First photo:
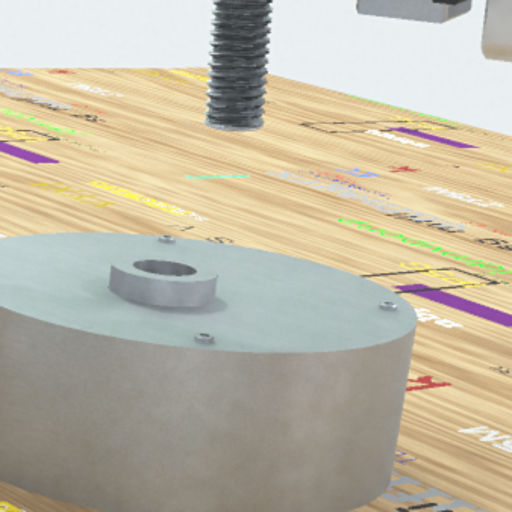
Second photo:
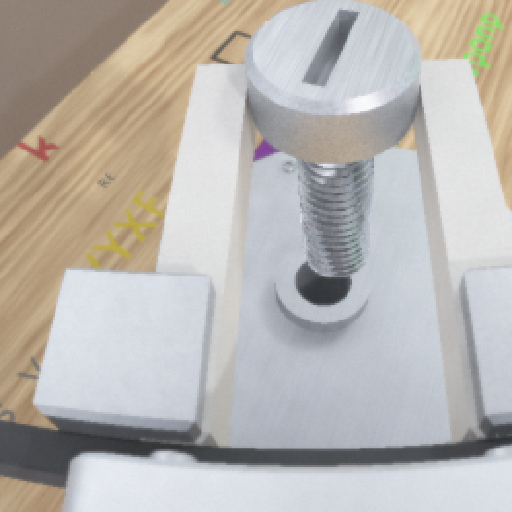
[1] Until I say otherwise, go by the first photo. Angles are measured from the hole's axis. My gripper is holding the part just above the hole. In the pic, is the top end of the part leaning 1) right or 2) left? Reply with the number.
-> 2

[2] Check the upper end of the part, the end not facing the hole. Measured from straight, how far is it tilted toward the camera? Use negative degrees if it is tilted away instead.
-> 3°

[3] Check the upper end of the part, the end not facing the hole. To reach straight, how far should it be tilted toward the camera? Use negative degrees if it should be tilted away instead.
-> -3°

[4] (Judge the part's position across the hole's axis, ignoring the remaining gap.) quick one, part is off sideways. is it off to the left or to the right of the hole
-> to the right

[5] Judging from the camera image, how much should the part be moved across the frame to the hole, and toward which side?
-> 13.3 mm toward the left

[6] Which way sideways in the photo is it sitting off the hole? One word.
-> right

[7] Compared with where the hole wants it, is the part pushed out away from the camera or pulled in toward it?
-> Pulled in
